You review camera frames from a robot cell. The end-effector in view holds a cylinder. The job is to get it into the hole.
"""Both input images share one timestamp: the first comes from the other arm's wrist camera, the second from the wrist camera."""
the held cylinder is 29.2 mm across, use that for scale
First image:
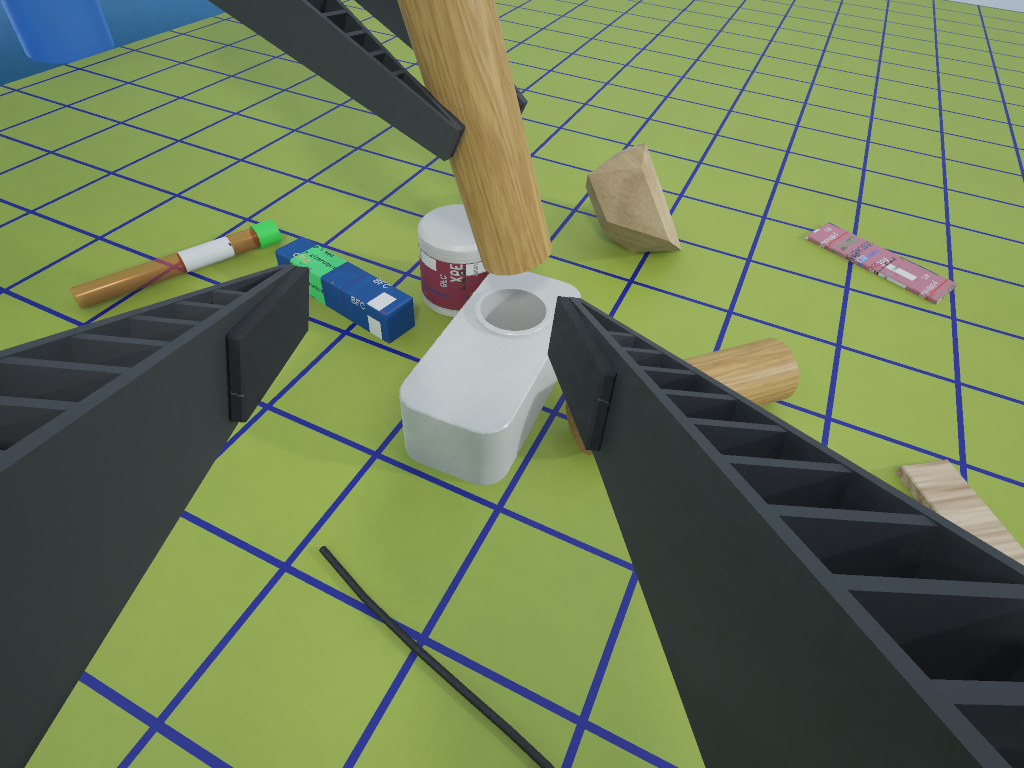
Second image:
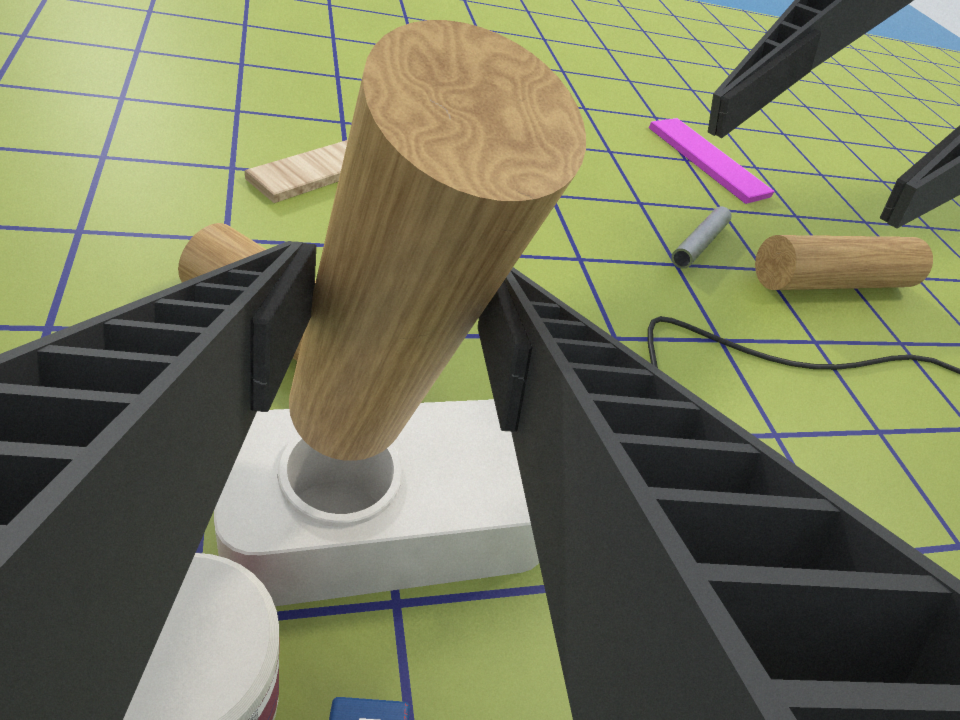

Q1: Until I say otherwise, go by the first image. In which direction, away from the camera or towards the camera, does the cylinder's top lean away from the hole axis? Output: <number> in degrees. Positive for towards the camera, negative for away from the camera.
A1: -3

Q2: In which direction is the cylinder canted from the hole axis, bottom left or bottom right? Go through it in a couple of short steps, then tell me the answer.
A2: Bottom at (516, 255)
50 mm back along its center line: (483, 135)
If it were straight, that would be at (525, 134)
The difference has a component of 41.7 px left
At about 2.82 px/mm, that's 41.7 / 2.82 = 14.8 mm
Its top leans asin(14.8 / 50) = 17° that way, so its bottom points right
Answer: Right
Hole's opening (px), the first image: (513, 309)
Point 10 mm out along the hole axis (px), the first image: (514, 290)
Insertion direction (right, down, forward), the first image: [-0.05, 0.70, 0.71]
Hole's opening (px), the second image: (341, 467)
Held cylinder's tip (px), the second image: (349, 404)
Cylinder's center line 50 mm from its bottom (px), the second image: (392, 305)
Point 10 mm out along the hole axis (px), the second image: (344, 446)
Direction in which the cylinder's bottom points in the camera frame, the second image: [-0.33, 0.42, 0.84]
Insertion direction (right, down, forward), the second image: [-0.22, 0.67, 0.71]
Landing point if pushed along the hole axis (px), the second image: (341, 467)
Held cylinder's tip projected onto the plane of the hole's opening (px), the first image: (513, 309)

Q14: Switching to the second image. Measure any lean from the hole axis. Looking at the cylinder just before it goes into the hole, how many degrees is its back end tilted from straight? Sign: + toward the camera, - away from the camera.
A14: +16°
